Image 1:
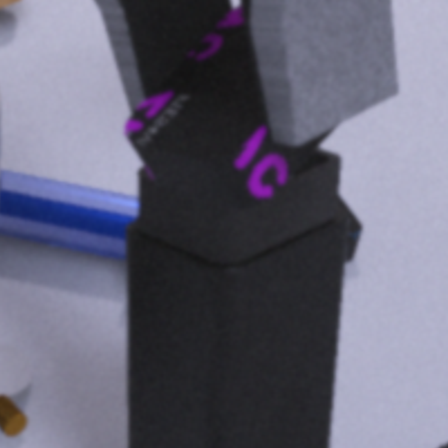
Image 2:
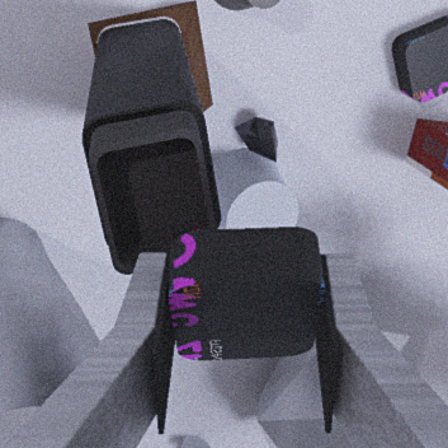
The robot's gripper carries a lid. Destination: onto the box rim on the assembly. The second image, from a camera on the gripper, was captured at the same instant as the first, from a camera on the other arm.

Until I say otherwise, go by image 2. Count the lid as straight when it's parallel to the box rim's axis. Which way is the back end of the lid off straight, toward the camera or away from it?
Away from the camera, by 29.1°.
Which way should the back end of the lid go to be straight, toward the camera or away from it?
Toward the camera, by 29.1°.
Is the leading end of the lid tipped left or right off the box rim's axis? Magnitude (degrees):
Right, 9.6°
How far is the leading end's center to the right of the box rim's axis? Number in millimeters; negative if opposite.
17.6
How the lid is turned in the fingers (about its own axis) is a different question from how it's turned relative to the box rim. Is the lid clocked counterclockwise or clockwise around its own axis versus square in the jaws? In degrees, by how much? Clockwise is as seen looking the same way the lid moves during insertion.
Clockwise, 0.5°
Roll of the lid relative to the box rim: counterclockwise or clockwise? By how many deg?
Clockwise, 5.4°
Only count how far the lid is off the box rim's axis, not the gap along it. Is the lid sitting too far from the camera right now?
Yes
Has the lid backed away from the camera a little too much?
Yes
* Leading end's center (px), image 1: (268, 120)
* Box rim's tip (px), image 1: (239, 164)
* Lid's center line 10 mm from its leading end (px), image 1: (245, 79)
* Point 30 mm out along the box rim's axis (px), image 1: (245, 18)
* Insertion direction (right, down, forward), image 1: [0.04, 0.88, 0.48]
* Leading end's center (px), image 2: (244, 272)
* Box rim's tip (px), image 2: (156, 203)
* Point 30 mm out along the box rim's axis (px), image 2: (161, 274)
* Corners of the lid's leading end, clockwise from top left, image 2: (168, 230), (321, 224), (306, 307), (180, 312)
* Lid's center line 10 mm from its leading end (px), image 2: (246, 315)
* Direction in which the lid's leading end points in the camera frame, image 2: [-0.06, -0.73, 0.68]
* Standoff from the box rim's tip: 17.4 mm
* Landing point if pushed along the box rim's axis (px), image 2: (233, 233)
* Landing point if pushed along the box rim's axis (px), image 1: (264, 208)
